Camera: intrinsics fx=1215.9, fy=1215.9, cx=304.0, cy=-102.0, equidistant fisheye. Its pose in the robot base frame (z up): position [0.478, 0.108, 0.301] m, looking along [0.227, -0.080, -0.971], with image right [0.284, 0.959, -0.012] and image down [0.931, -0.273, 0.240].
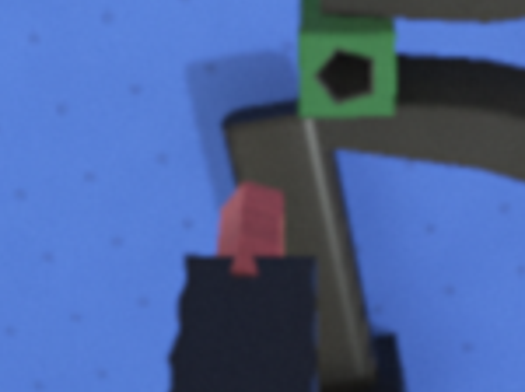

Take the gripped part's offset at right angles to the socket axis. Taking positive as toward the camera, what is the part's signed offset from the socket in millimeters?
-2 mm

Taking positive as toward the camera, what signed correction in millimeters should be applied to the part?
+2 mm

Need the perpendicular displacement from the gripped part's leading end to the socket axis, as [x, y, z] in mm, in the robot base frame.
[0.9, 10.7, 0.0]

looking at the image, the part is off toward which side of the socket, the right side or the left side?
the left side

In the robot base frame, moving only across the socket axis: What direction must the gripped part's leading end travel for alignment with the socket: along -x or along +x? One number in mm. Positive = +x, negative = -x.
1

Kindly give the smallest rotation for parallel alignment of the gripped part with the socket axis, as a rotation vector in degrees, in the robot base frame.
[0, 0, 0]

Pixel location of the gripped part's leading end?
(255, 207)

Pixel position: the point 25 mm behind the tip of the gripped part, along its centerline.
(245, 354)

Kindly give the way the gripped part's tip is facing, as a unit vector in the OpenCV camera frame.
[0.00, -0.30, 0.95]

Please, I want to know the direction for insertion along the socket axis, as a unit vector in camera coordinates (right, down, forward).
[0.00, -0.30, 0.95]

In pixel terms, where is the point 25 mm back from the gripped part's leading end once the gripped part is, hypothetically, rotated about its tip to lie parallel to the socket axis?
(245, 354)

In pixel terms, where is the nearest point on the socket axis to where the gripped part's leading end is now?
(355, 190)

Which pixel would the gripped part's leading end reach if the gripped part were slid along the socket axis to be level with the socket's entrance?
(263, 91)
